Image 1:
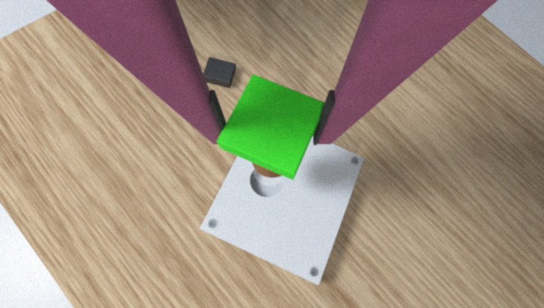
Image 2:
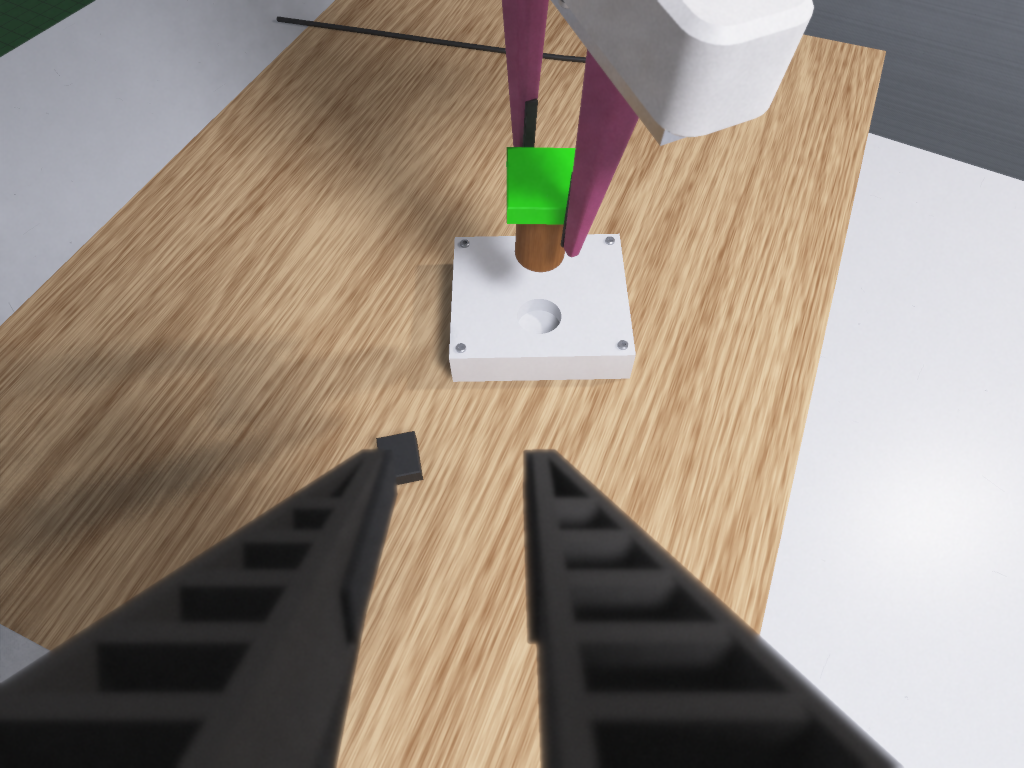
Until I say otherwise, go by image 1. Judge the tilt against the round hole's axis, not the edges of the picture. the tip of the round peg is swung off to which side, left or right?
right

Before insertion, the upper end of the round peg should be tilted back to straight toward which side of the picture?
Right

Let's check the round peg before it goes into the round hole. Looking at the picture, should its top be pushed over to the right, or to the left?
Right

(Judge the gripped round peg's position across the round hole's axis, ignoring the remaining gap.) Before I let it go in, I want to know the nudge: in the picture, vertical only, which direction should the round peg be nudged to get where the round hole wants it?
Down

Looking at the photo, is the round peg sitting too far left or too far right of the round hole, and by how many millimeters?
Too far left, 1 mm

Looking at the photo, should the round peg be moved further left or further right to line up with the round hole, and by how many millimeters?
Further right, 1 mm
